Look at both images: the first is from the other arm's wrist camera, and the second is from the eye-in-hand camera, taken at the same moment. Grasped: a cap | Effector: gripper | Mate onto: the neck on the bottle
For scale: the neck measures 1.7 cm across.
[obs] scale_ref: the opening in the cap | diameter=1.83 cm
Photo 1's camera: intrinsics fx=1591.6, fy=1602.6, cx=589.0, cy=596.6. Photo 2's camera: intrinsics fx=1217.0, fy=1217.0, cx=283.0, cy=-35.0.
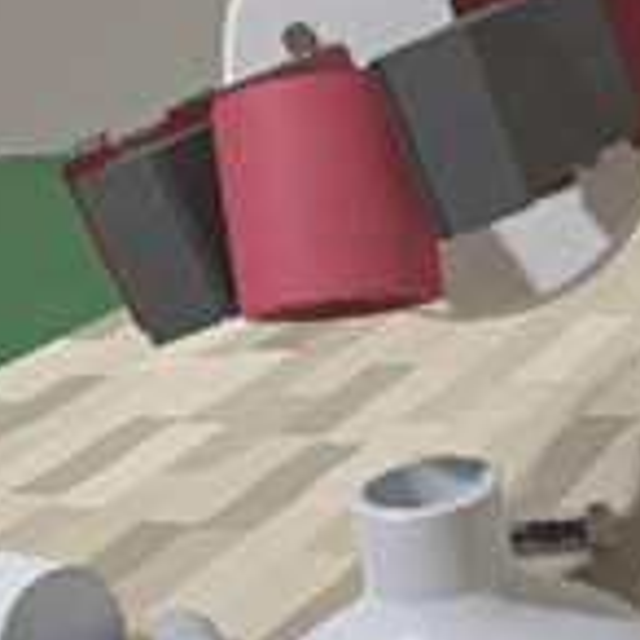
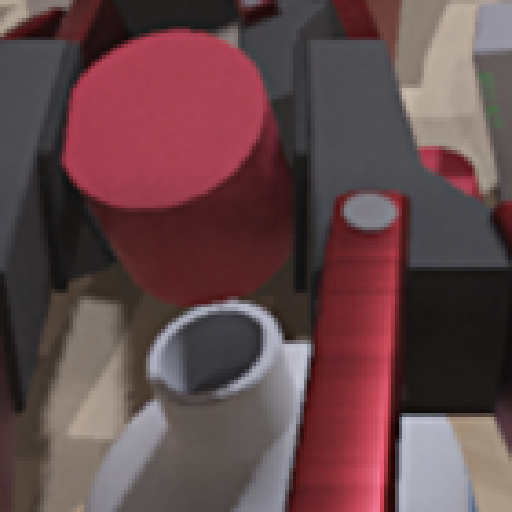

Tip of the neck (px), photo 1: (424, 483)
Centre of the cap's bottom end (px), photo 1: (344, 309)
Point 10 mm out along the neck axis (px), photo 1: (408, 398)
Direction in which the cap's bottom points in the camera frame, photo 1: [0.13, 0.99, 0.09]
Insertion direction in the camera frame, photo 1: [0.12, 0.89, 0.44]
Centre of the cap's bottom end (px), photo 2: (209, 221)
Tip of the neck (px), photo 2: (211, 350)
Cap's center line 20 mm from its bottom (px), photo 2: (165, 125)
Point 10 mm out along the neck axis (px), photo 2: (189, 290)
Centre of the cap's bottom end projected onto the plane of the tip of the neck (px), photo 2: (254, 346)
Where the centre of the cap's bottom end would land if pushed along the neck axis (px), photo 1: (378, 484)

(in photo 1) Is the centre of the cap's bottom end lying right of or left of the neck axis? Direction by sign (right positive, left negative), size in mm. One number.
-5.0

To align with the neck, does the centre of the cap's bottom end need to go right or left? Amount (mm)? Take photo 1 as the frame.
Right, 5.0 mm

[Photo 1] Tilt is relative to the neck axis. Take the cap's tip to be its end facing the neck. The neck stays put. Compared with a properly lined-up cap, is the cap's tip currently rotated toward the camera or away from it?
The tip is rotated 21° toward the camera.

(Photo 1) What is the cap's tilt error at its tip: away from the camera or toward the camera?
The tip is off by 21° toward the camera.

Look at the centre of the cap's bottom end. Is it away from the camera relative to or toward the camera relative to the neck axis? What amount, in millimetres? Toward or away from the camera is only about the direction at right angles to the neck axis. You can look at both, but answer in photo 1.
Away, 2.2 mm

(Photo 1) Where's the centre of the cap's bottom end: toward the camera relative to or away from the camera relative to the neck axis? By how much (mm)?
Away, 2.2 mm

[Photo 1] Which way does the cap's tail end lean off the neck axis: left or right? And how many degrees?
Right, 3°

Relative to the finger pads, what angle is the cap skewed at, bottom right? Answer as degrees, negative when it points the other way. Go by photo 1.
-11
